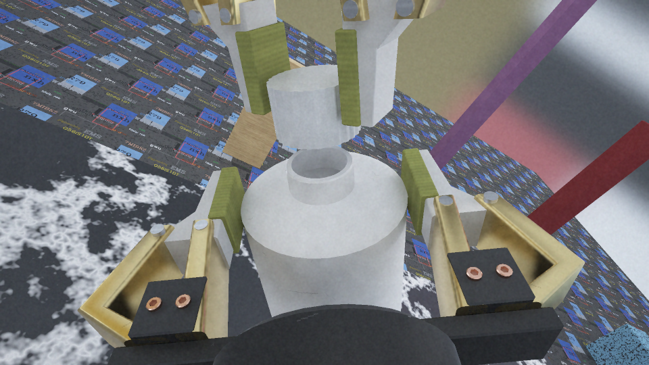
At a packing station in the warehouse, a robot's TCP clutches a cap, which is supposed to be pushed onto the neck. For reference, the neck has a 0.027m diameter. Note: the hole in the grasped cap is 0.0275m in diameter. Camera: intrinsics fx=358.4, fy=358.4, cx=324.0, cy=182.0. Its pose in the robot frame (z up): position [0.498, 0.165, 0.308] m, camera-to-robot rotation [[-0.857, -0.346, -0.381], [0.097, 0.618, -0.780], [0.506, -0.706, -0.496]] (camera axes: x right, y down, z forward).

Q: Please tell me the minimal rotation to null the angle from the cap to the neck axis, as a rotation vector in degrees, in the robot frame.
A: [-4, 0, 3]
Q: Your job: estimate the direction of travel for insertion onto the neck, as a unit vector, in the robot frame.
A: [-0.58, 0.04, -0.81]
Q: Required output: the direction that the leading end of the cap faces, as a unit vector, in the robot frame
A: [-0.58, 0.13, -0.80]
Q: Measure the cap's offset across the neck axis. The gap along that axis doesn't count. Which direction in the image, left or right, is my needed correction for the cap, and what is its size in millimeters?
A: Left, 1.1 mm
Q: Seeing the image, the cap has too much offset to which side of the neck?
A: The right
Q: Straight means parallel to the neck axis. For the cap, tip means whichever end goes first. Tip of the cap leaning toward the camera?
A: Yes
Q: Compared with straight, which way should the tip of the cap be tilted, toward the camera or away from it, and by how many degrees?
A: Away from the camera, 5°
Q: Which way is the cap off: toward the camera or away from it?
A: Away from the camera, 5.2 mm.
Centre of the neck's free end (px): (319, 161)
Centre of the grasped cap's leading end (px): (318, 130)
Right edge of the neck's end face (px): (351, 157)
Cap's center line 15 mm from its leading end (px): (313, 92)
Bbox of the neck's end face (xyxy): [286, 144, 352, 181]
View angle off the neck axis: 57°
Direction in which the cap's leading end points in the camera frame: [0.10, 0.85, 0.52]
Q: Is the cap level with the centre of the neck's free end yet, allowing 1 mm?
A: No
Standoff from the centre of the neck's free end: 10.9 mm
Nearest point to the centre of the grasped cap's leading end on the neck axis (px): (316, 137)
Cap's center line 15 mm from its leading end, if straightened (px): (314, 93)
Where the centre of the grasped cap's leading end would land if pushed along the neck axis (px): (321, 154)
